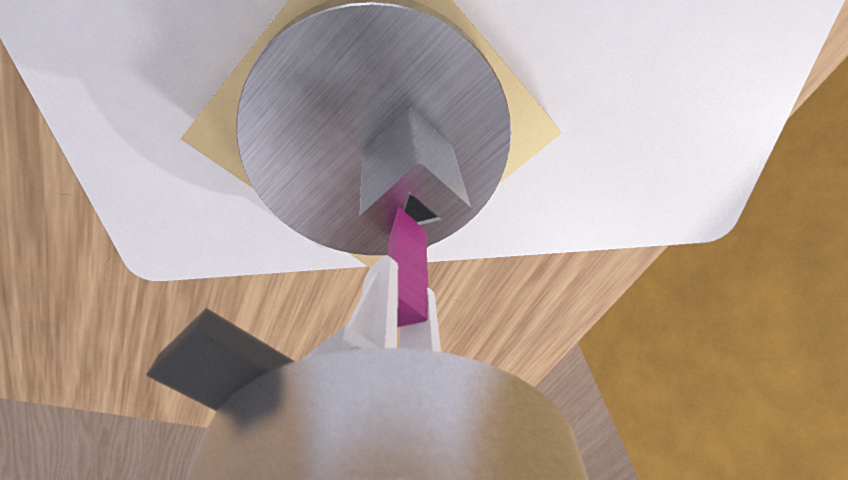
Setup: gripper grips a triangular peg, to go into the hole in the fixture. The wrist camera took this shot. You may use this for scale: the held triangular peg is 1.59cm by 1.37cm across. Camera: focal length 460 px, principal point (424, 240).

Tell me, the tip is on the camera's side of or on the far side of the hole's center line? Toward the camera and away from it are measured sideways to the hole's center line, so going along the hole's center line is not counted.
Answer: Far side

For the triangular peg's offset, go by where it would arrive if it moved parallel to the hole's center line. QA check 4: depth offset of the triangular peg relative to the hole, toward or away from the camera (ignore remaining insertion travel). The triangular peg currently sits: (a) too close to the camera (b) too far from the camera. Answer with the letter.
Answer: b

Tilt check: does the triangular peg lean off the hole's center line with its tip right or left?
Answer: Right

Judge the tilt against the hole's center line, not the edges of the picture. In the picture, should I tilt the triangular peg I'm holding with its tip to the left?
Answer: Yes

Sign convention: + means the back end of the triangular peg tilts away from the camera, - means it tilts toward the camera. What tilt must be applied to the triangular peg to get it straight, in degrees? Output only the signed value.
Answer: +5

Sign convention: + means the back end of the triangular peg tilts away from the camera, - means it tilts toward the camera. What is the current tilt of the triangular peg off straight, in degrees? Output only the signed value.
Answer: -5
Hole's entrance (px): (415, 214)
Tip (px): (404, 225)
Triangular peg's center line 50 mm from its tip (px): (401, 308)
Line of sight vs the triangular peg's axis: 31 degrees
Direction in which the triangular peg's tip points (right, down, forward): [-0.02, -0.55, 0.84]
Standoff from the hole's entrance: 1.0 mm
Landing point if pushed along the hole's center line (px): (404, 224)
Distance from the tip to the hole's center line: 6.7 mm
